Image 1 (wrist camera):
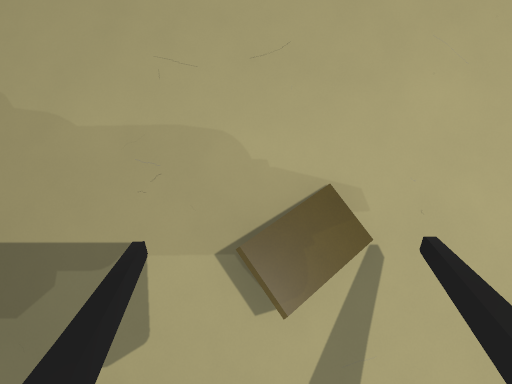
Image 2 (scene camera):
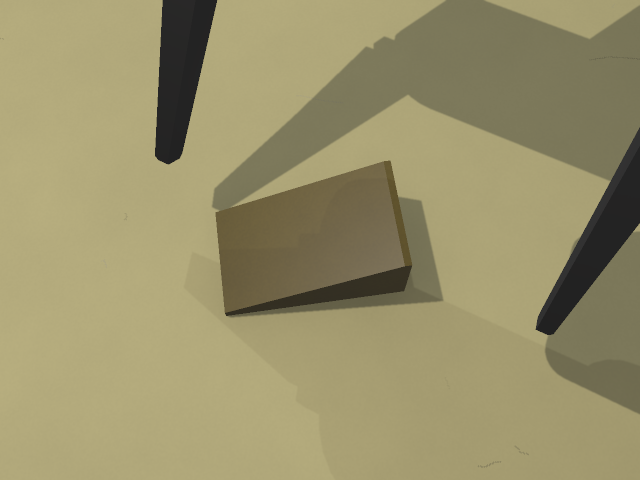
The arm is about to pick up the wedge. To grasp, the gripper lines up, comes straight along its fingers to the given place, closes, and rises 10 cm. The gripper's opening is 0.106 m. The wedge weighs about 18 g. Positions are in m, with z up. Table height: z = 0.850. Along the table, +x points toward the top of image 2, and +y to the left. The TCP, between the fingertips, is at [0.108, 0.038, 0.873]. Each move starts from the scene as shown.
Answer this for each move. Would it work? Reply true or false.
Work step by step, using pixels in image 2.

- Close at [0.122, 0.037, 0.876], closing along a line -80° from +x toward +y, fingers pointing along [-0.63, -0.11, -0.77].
Open fingertips: [153, 218] and [542, 158]
Their height above the table: 0.026 m
Way in: clear.
Between the pads: nothing. They close 0.003 m short of it.
Answer: false

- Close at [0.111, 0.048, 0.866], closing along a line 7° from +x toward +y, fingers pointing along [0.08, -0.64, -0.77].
Open fingertips: [290, 79] and [334, 435]
Their height above the table: 0.016 m
Way in: clear.
Between the pads: nothing. They close 0.002 m short of it.
Answer: false

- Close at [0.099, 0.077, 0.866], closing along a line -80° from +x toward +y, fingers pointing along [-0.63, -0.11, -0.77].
Open fingertips: [3, 310] and [396, 248]
Their height above the table: 0.016 m
Way in: a finger hits the wedge at [397, 217].
Answer: false
